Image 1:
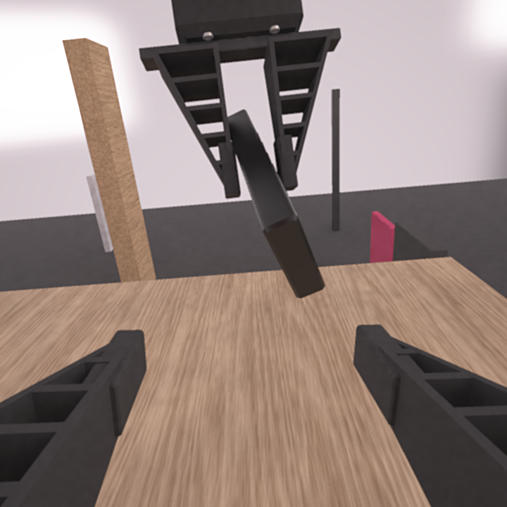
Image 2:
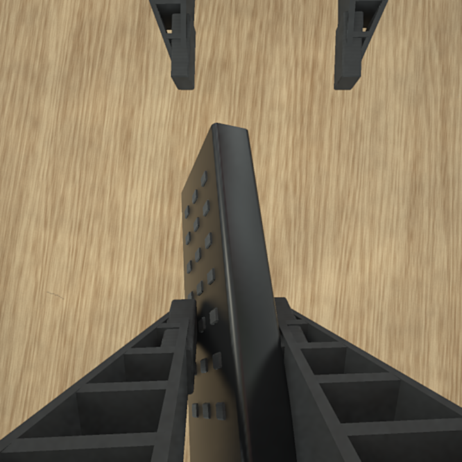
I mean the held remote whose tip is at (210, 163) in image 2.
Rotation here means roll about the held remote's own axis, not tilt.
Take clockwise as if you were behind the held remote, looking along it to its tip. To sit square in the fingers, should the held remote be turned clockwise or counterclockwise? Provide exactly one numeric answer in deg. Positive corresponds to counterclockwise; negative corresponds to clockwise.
18

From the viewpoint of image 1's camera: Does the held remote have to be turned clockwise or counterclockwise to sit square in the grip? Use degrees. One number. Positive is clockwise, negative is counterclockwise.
18

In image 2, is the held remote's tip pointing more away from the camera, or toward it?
Away
